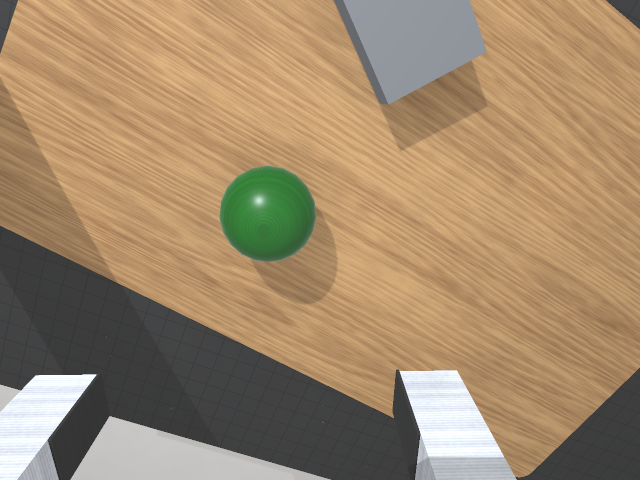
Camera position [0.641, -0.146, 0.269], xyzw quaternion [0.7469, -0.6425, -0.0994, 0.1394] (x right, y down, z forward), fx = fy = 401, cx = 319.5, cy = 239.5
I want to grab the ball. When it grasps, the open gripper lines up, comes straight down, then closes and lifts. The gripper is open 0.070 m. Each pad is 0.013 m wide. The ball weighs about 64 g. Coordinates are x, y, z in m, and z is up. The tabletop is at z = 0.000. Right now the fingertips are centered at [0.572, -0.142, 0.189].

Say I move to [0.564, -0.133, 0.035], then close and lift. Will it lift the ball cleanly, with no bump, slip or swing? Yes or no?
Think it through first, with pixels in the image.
Open fingertips: [210, 226] and [325, 226]
Their height above the table: 0.035 m
Way in: clear.
The fingers overlap it by 0.024 m from their tips.
Width at the pads: 0.057 m
Once gripped, the pads press on it about 15° from head-on.
Weight: about 64 g
Center of mass: [268, 214], 0.006 m horizontally from the middle of where it's gripped
The pads can hold that.
Answer: Yes

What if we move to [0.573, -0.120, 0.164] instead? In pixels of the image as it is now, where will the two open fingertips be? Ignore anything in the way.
[67, 323] and [306, 322]

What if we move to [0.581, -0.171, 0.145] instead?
[252, 292] and [455, 291]
